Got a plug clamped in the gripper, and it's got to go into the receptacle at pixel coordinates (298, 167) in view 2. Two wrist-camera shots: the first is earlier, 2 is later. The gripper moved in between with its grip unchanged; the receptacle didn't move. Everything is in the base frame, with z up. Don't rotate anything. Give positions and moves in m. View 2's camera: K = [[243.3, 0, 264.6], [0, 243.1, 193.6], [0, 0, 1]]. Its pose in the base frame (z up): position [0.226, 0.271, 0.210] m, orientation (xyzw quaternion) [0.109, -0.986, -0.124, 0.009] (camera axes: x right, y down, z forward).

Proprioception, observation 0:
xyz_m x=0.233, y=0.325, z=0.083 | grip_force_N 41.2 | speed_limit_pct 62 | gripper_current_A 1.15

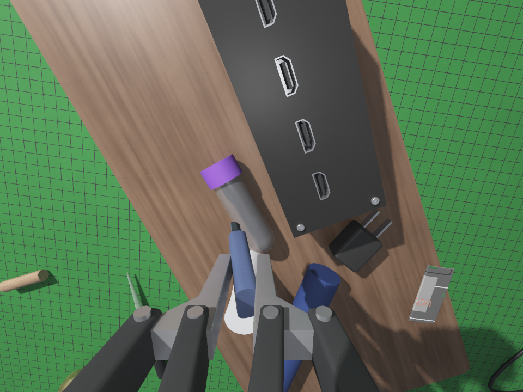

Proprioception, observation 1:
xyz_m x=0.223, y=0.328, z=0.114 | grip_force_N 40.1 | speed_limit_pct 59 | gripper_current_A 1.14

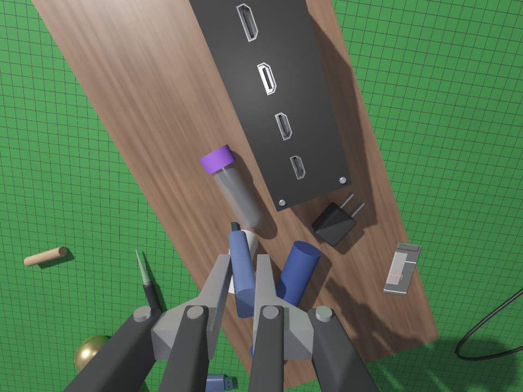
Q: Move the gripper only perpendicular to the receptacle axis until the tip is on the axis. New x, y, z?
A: x=0.190, y=0.298, z=0.115

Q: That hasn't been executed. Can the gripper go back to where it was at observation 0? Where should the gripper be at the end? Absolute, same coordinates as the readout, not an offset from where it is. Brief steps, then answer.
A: Now at x=0.223, y=0.328, z=0.114
Move by x=0.010, y=-0.003, z=-0.031
x: 0.223 + 0.010 = 0.233
y: 0.328 - 0.003 = 0.325
z: 0.114 - 0.031 = 0.083
So: x=0.233, y=0.325, z=0.083

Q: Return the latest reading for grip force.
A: 40.1 N
